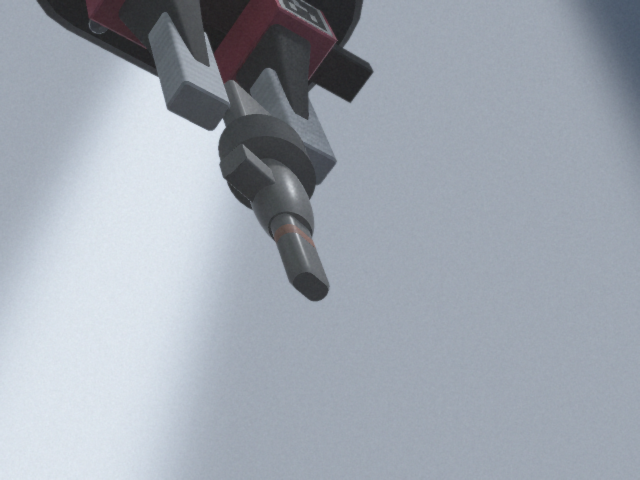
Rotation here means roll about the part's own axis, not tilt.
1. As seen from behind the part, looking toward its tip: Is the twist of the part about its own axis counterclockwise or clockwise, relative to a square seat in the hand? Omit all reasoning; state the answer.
Counterclockwise

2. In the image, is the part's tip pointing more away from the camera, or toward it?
Toward

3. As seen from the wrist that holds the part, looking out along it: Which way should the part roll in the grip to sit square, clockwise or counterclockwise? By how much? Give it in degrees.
Clockwise, 14 degrees

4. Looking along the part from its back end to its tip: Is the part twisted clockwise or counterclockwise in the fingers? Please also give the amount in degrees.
Counterclockwise, 14 degrees
